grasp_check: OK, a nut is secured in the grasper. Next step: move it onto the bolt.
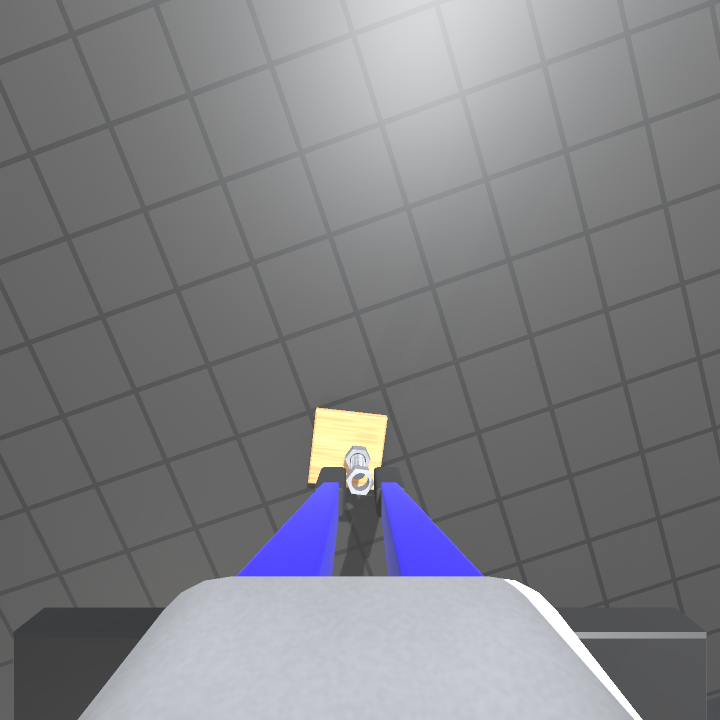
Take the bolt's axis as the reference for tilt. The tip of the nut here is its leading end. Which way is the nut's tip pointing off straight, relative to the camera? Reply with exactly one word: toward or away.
away
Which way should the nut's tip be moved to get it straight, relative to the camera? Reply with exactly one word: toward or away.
toward
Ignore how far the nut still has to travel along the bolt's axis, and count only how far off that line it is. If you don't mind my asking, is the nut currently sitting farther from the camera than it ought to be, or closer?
farther
